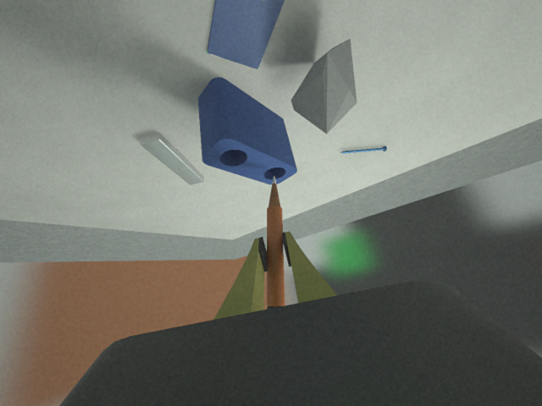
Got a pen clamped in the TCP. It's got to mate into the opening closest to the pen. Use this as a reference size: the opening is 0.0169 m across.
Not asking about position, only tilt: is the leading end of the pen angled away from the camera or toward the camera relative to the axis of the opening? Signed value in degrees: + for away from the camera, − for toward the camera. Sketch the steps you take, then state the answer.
If it were straight, the pen would be seen about 61° from end-on
It's seen about 62° from end-on
Its rear end leans 62 - 61 = 1° away from the camera, so its leading end points toward the camera
=> -1

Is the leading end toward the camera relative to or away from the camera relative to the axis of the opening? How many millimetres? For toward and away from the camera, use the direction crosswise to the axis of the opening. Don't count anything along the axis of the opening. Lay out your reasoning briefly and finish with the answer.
Leading end at [274, 176], opening at [274, 173]
Gap along the axis ≈ 6.0 mm
Pushed straight in, it lands at [272, 169]
Its miss has a component of 4.9 px toward the camera
Scale that way ≈ 0.71 px/mm
Offset = 4.9 / 0.71 = 6.9 mm
=> Toward, 6.9 mm

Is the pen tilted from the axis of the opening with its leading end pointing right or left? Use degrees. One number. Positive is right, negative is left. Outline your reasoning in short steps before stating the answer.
Leading end at [274, 176]
50 mm back along its center line: [275, 249]
If it were straight, that would be at [289, 247]
The difference has a component of 14.8 px left
At about 1.65 px/mm, that's 14.8 / 1.65 = 9.0 mm
Its rear end leans asin(9.0 / 50) = 10° that way, so its leading end points right
=> 10

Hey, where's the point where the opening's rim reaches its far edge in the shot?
[275, 179]

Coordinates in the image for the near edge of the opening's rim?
[273, 167]

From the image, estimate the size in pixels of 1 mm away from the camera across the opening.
0.7
